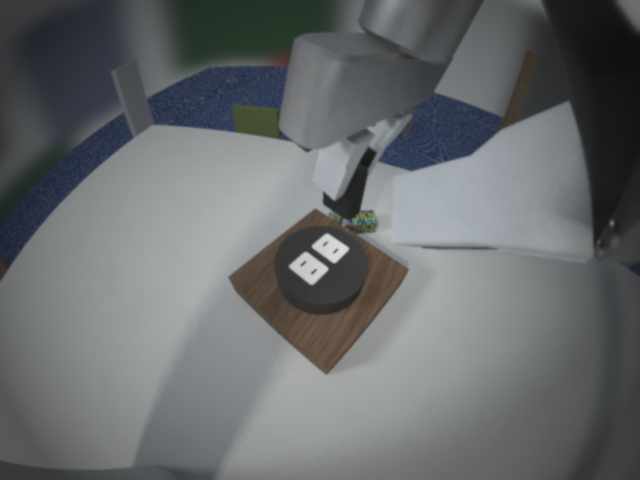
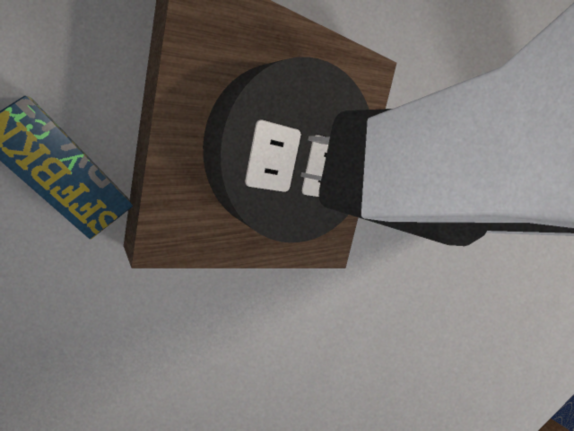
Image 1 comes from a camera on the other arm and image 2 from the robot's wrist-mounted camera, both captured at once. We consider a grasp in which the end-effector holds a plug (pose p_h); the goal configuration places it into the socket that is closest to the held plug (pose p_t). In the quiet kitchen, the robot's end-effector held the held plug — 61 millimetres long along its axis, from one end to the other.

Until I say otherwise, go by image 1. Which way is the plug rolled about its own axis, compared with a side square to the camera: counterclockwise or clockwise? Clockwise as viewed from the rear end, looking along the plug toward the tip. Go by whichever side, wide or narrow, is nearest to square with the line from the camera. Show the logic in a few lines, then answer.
Across its tip, its midline runs from (332, 216) to (345, 225)
Square to the camera, that would run from (330, 219) to (347, 222)
So it's rolled about 33° clockwise
So: Clockwise

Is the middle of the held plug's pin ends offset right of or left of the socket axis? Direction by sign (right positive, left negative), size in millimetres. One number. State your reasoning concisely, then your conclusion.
Tip at (339, 221), socket at (330, 247)
Gap along the axis ≈ 34.8 mm
Pushed straight in, it lands at (336, 246)
Its miss has a component of 5.4 px right
Scale that way ≈ 1.05 px/mm
Offset = 5.4 / 1.05 = 5.1 mm
So: 5.1

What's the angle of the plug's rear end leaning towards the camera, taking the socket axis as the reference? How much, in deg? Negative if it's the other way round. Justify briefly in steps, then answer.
If it were straight, the plug would be seen about 44° from end-on
It's seen about 41° from end-on
Its rear end leans 44 - 41 = 3° towards the camera, so its tip points away from the camera
So: 3

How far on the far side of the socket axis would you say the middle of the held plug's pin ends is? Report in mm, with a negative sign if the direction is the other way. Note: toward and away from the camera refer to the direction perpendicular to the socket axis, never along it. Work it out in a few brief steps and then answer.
Image 1: tip at (339, 221), socket at (330, 247)
Image 2: tip at (311, 157), socket at (274, 157)
Let g be the gap along the axis, d the offset away from image 1's camera, and s the offset to the right in image 1
s ≈ 5.2 mm
In image 1 it looks 23.0 mm out along the axis: 0.61 g + 0.79 d - 0.01 s = 23.0
In image 2 it looks 12.8 mm out along the axis: 0.49 g - 0.71 d - 0.51 s = 12.8
Solving: g = 34.8 mm, d = 2.3 mm
So: 2.3

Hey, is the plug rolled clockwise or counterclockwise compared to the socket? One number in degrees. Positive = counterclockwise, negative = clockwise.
-1

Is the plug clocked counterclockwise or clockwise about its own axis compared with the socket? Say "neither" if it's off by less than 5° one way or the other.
neither
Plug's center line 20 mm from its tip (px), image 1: (341, 204)
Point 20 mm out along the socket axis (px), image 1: (331, 233)
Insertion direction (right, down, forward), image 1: [-0.03, 0.63, 0.78]
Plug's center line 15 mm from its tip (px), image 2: (339, 161)
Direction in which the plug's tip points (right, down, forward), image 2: [-0.55, -0.22, 0.81]
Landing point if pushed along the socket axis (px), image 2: (266, 149)

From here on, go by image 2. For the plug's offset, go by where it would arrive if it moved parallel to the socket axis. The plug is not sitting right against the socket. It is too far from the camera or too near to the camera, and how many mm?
Too near to the camera, by 4.9 mm.

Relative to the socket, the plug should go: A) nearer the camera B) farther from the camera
B
